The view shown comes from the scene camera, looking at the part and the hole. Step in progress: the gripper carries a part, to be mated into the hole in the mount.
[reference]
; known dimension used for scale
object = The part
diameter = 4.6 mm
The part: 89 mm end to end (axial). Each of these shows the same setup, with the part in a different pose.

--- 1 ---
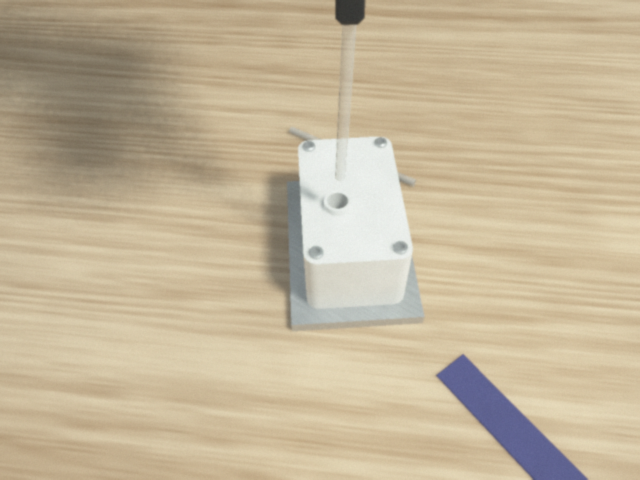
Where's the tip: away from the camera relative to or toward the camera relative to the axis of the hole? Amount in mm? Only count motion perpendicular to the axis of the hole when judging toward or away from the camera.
Toward, 5 mm
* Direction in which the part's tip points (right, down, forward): [-0.01, 0.59, 0.81]

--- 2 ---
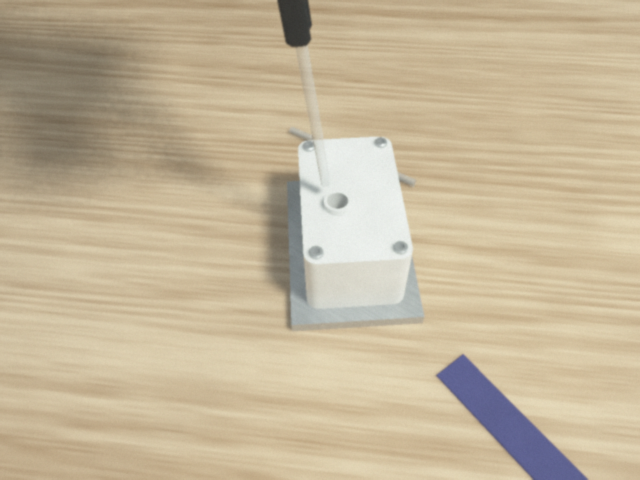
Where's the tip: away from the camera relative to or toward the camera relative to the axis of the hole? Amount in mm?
Away, 6 mm
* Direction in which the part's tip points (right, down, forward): [0.13, 0.61, 0.79]

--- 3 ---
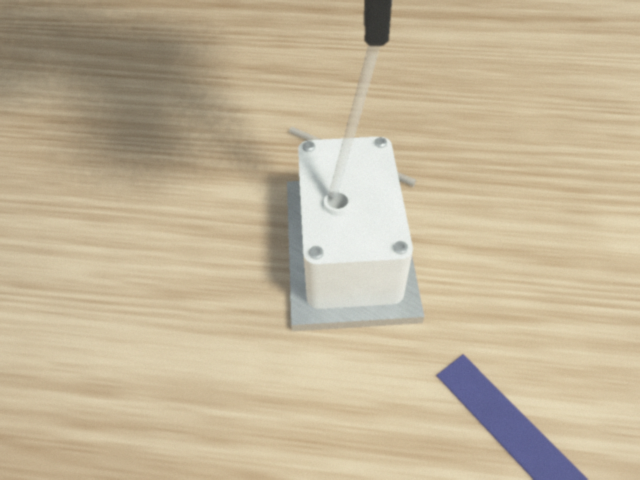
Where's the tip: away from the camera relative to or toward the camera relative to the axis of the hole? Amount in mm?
Away, 3 mm
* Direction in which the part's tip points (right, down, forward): [-0.20, 0.72, 0.66]

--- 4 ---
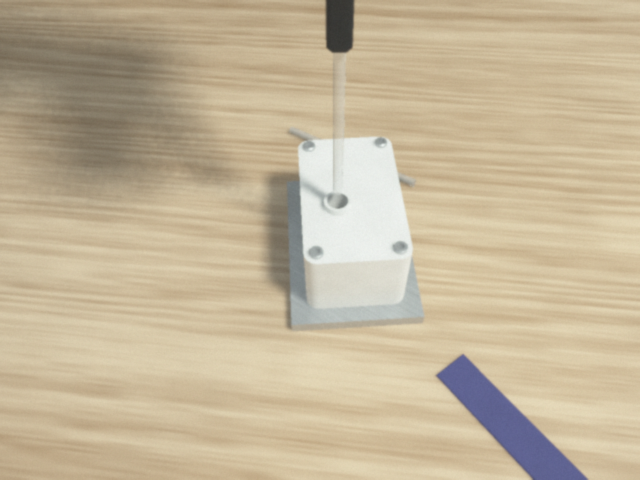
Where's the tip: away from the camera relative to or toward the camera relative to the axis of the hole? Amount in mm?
0 mm
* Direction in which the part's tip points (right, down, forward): [0.02, 0.61, 0.79]

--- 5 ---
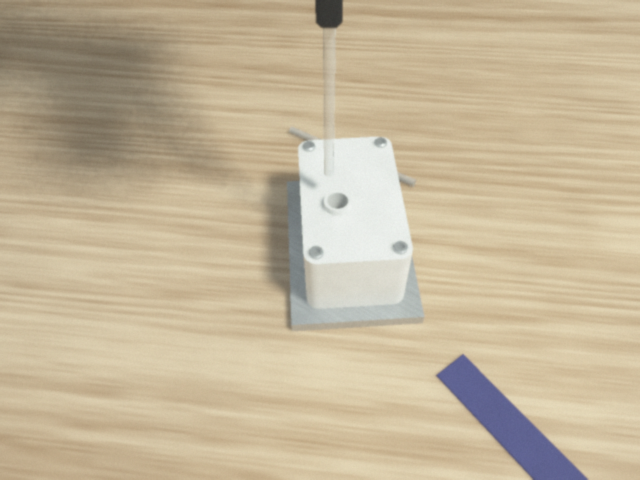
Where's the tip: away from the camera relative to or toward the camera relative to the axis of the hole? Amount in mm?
Away, 6 mm
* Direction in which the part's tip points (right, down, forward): [0.01, 0.61, 0.79]

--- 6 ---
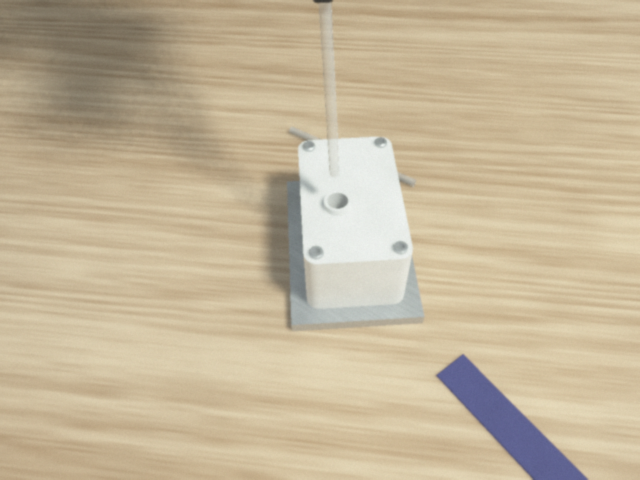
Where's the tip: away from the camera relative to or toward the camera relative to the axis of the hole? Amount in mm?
Away, 1 mm
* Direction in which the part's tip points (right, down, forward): [0.06, 0.74, 0.67]

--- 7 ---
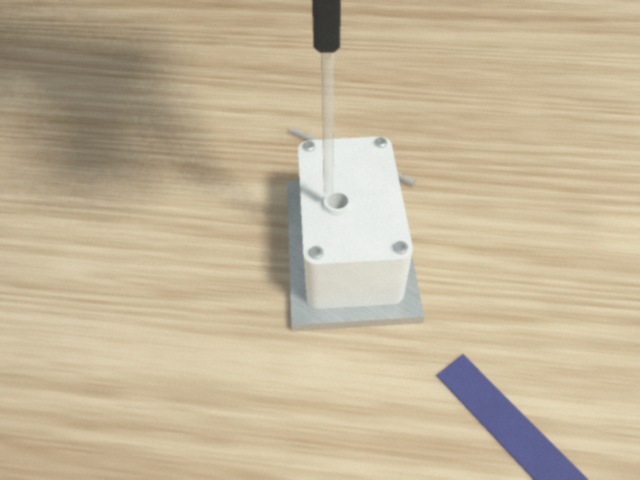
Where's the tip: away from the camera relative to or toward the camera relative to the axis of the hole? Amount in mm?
0 mm
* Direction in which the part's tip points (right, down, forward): [0.02, 0.61, 0.79]

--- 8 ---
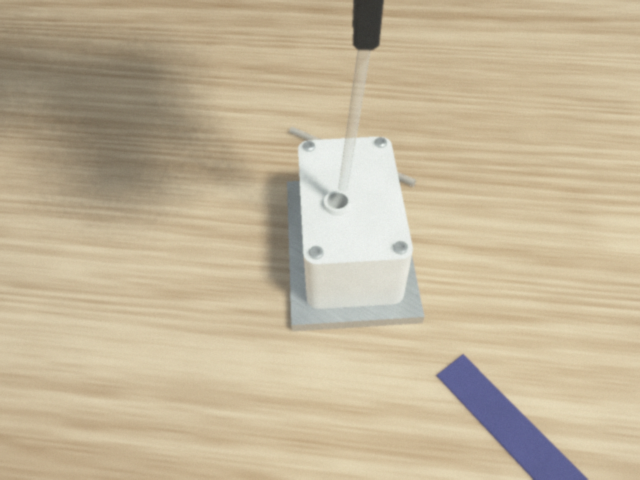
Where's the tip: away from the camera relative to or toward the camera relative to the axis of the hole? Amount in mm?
Away, 1 mm
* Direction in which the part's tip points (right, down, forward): [-0.07, 0.60, 0.80]
